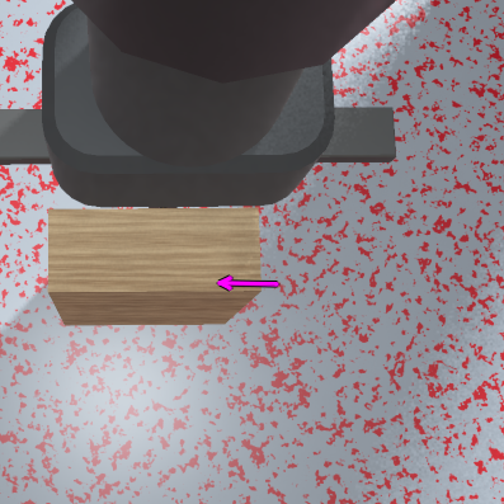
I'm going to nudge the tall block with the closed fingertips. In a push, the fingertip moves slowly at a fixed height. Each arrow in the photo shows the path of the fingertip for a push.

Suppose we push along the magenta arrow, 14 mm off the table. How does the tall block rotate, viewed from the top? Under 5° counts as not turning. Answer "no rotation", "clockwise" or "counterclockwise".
no rotation
